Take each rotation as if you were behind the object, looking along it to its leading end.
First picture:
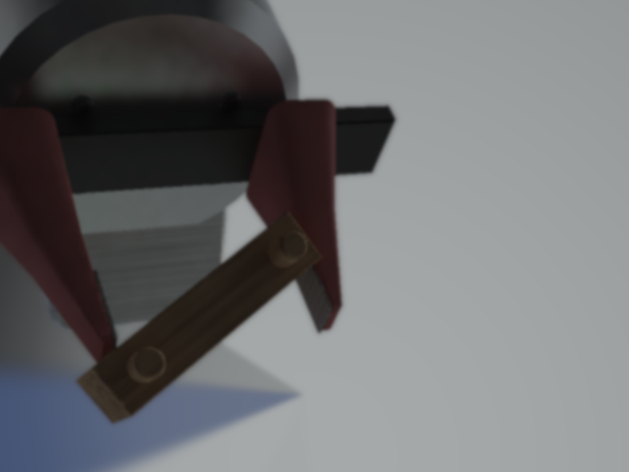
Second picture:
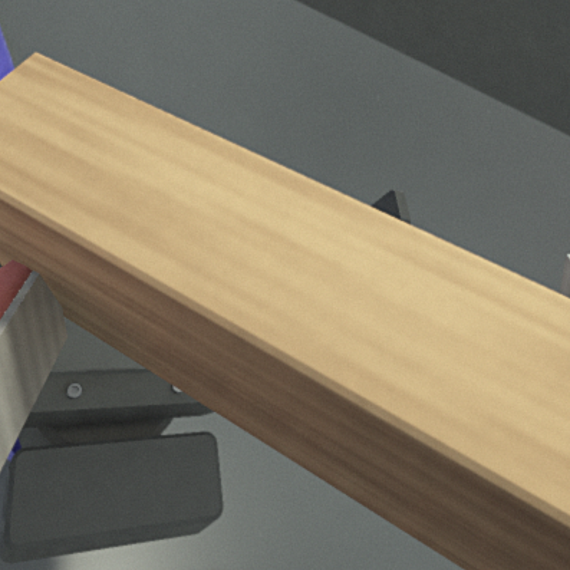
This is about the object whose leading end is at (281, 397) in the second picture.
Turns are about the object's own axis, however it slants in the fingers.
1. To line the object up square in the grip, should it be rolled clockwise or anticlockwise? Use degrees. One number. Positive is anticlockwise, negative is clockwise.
30
